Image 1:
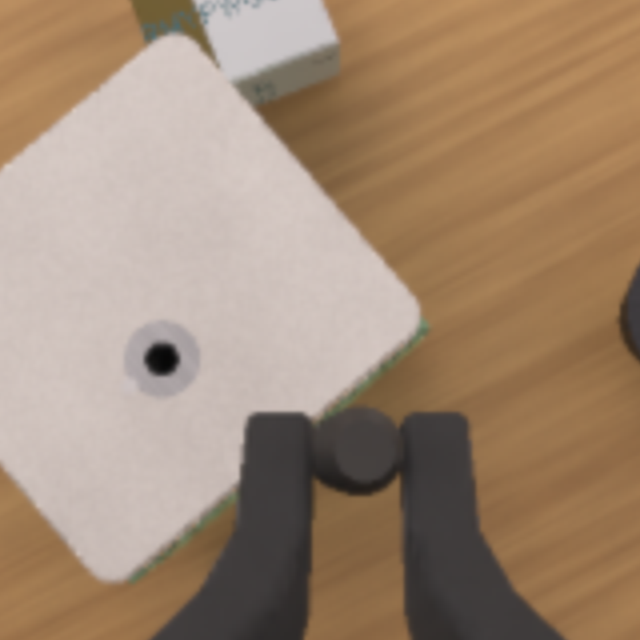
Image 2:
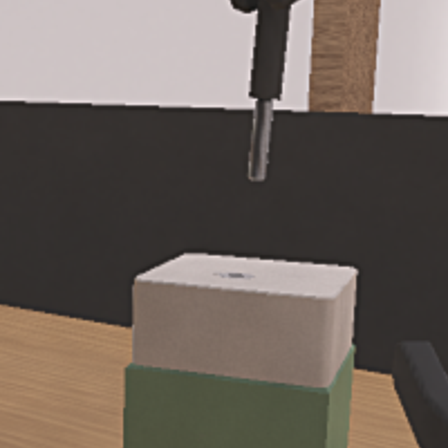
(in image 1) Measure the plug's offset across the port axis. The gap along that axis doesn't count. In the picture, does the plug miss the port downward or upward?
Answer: It misses downward in the picture.

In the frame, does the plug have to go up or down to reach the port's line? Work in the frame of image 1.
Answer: It has to go up in the frame.

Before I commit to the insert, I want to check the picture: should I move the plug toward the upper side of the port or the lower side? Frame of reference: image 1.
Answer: Move it toward the upper side in the picture.

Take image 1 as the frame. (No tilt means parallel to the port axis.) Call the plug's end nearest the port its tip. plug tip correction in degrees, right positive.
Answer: 3.2

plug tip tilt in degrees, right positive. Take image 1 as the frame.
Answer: -3.2

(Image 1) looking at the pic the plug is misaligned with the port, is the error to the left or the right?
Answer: to the right
